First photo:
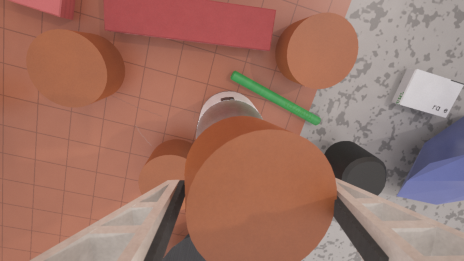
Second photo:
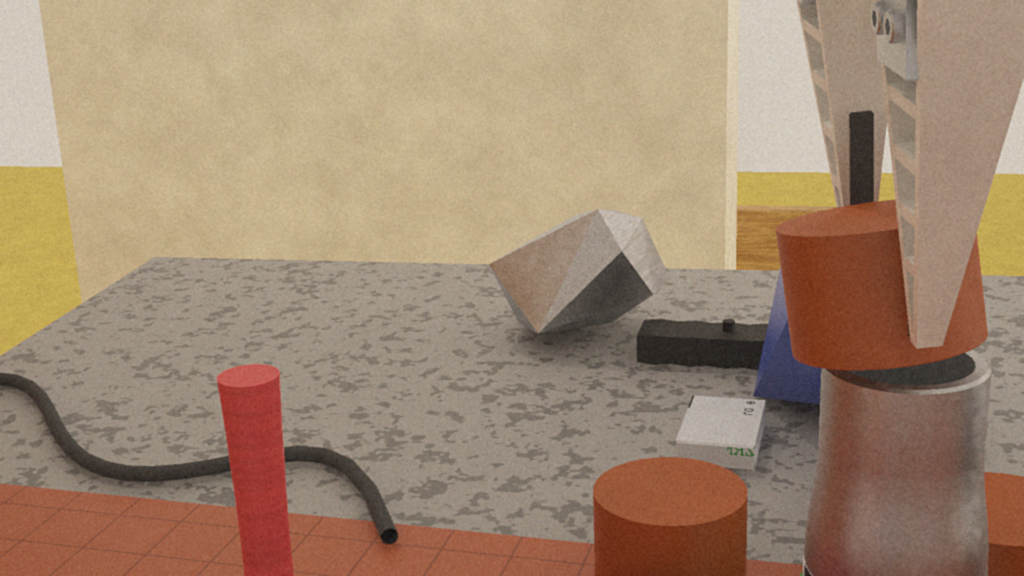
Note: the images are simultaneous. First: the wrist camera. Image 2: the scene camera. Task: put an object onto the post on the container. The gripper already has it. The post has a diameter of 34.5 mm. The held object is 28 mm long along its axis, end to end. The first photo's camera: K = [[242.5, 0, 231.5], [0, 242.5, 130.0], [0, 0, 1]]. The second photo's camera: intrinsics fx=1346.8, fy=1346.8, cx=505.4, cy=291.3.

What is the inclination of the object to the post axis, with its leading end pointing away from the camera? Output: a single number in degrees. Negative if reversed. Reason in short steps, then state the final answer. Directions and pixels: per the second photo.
If it were straight, the object would be seen about 70° from end-on
It's seen about 76° from end-on
Its tail end leans 76 - 70 = 6° away from the camera, so its leading end points toward the camera
Answer: -6
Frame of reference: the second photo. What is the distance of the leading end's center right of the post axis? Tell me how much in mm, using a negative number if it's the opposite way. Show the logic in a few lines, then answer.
Leading end at [888, 344], post at [905, 360]
Gap along the axis ≈ 3.8 mm
Pushed straight on, it lands at [887, 361]
Its miss has a component of 17.7 px left
Scale that way ≈ 4.91 px/mm
Offset = 17.7 / 4.91 = 3.6 mm
Answer: -3.6
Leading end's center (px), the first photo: [240, 170]
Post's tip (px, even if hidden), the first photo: [239, 174]
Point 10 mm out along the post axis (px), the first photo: [242, 188]
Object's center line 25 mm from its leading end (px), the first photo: [262, 202]
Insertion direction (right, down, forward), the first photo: [-0.07, -0.31, 0.95]
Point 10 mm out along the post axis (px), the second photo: [907, 315]
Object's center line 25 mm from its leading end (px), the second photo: [874, 228]
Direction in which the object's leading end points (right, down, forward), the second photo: [0.17, 0.97, 0.17]
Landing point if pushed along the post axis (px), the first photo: [239, 165]
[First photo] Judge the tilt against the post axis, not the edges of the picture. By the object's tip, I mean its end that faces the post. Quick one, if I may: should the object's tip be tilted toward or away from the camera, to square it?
Toward
